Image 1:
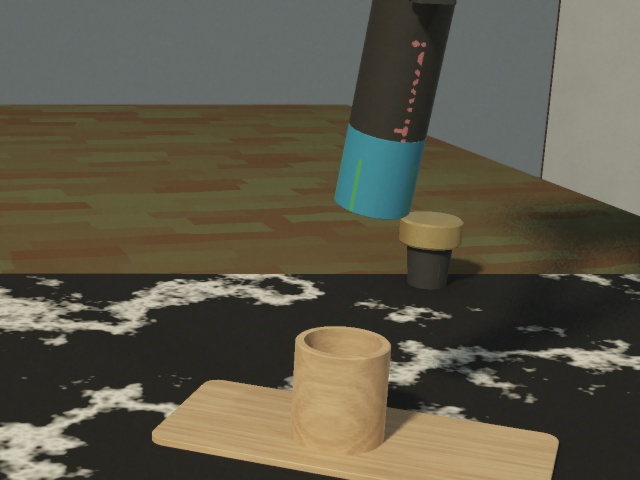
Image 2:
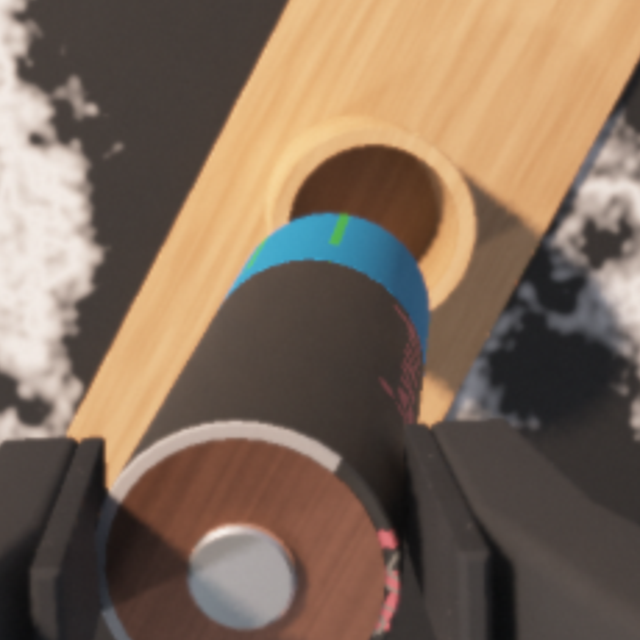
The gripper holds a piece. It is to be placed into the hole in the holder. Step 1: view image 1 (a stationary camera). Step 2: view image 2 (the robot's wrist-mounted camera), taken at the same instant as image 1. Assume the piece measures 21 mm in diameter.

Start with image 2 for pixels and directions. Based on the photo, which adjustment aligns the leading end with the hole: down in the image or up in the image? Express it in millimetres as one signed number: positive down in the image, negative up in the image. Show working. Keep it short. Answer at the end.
Leading end at [332, 308], hole at [373, 229]
Gap along the axis ≈ 42.2 mm
Pushed straight in, it lands at [313, 256]
Its miss has a component of 27.1 px down in the image
Scale that way ≈ 7.44 px/mm
Offset = 27.1 / 7.44 = 3.6 mm
Final answer: -3.6

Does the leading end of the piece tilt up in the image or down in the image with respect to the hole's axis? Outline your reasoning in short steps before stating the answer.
Leading end at [332, 308]
50 mm back along its center line: [278, 469]
If it were straight, that would be at [369, 413]
The difference has a component of 57.8 px down in the image
At about 12.49 px/mm, that's 57.8 / 12.49 = 4.6 mm
Its back end leans asin(4.6 / 50) = 5° that way, so its leading end points up in the image
Final answer: Up

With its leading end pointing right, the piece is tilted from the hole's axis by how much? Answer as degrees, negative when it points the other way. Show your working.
Leading end at [332, 308]
50 mm back along its center line: [278, 469]
If it were straight, that would be at [369, 413]
The difference has a component of 90.3 px left
At about 12.84 px/mm, that's 90.3 / 12.84 = 7.0 mm
Its back end leans asin(7.0 / 50) = 8° that way, so its leading end points right
Final answer: 8
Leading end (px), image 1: [371, 205]
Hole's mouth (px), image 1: [343, 341]
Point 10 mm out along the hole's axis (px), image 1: [345, 308]
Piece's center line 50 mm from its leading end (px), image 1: [408, 26]
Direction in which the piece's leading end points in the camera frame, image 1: [-0.17, 0.92, 0.36]
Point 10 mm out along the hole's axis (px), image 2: [379, 238]
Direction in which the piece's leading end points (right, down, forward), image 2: [0.16, -0.21, 0.97]
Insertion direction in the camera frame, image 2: [0.02, -0.12, 0.99]
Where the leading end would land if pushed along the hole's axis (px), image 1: [361, 350]
